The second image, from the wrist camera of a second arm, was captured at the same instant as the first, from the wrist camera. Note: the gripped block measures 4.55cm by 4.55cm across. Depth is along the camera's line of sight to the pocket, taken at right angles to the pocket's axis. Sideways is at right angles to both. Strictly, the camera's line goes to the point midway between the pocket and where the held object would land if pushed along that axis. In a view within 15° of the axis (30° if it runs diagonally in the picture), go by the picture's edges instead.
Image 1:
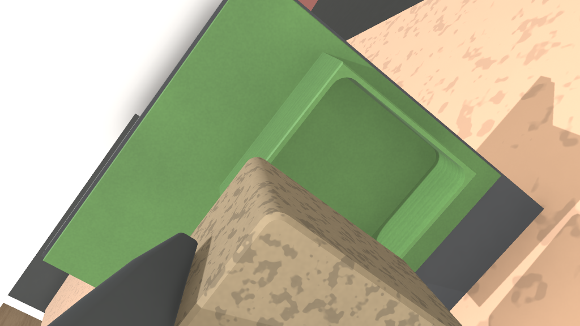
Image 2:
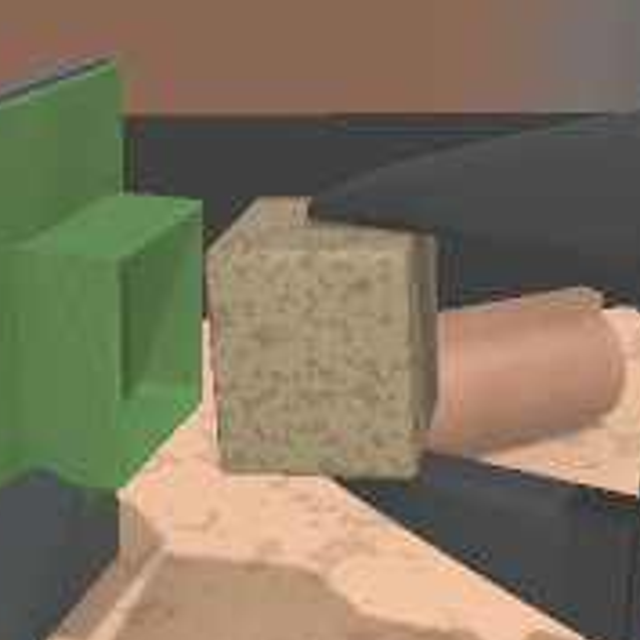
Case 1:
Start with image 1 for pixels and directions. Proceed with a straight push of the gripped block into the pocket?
Not yet. Swing the gripped block's rear end 6° away from the viewer, pivoting on its leading end. Move the gripped block 27.5 mm to the right. Then slide it straight in.
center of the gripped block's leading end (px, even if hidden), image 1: [274, 289]
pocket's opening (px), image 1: [353, 195]
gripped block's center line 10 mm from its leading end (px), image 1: [279, 312]
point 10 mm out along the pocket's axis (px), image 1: [364, 210]
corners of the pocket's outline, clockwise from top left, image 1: [343, 70], [471, 174], [361, 299], [228, 216]
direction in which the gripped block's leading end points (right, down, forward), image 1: [-0.14, -0.21, 0.97]
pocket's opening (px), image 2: [164, 337]
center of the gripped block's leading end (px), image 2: [240, 329]
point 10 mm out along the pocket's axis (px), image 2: [206, 342]
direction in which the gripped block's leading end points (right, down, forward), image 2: [-0.98, 0.00, 0.17]
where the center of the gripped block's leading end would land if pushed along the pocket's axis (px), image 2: [122, 315]
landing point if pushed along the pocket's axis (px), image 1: [262, 236]
